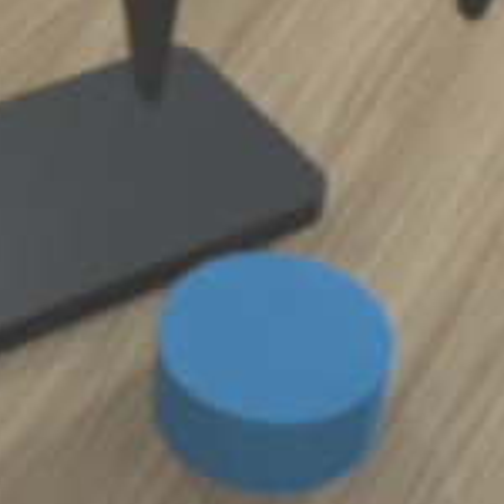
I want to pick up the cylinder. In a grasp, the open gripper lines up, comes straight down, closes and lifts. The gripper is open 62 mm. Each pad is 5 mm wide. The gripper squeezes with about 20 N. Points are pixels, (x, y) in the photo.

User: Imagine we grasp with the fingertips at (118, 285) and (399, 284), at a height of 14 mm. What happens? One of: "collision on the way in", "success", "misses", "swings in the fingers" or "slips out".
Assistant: slips out
